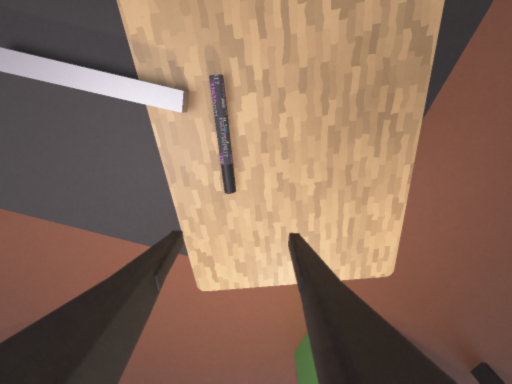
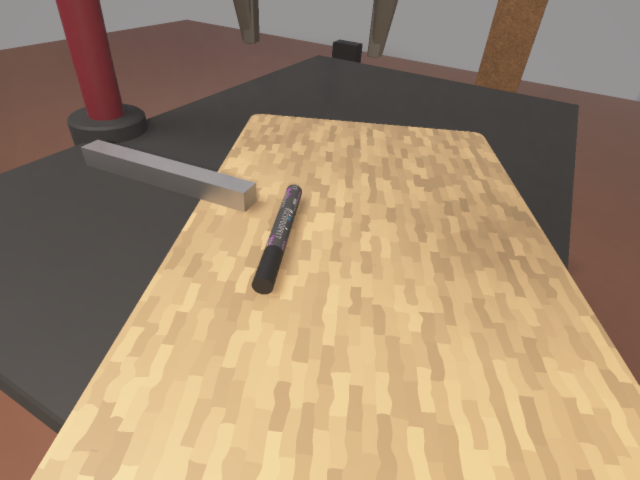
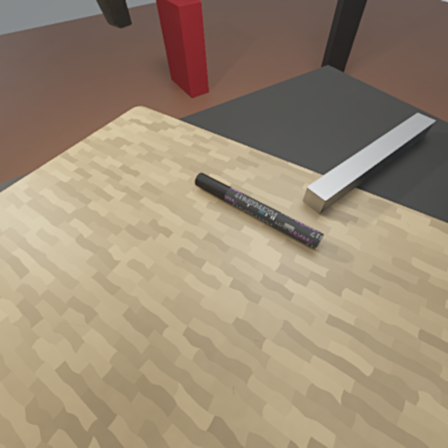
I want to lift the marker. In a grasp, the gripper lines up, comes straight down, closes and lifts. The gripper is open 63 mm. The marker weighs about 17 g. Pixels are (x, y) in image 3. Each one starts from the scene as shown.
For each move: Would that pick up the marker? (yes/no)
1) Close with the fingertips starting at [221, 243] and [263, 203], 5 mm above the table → yes
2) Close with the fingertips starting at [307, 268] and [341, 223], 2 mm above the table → no
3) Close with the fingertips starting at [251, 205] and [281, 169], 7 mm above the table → no
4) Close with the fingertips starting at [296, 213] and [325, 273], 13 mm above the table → no
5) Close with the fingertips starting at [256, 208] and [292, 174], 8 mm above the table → no
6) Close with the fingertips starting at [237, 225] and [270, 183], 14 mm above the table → no
